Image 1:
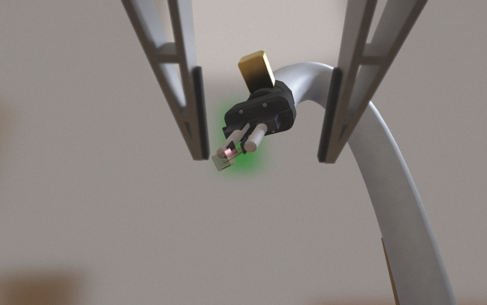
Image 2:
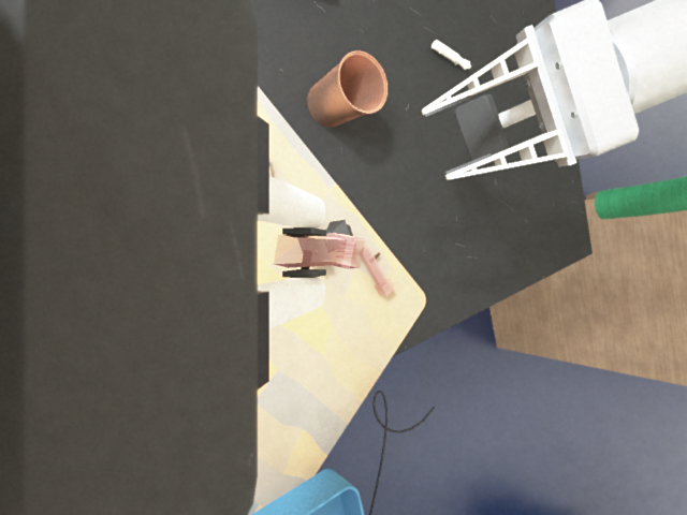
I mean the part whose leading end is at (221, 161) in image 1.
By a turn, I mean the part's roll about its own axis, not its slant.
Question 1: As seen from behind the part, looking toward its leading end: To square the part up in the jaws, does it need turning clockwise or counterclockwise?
counterclockwise

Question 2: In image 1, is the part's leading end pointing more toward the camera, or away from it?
toward

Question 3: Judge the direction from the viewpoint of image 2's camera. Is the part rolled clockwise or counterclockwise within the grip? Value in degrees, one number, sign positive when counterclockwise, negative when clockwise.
-12
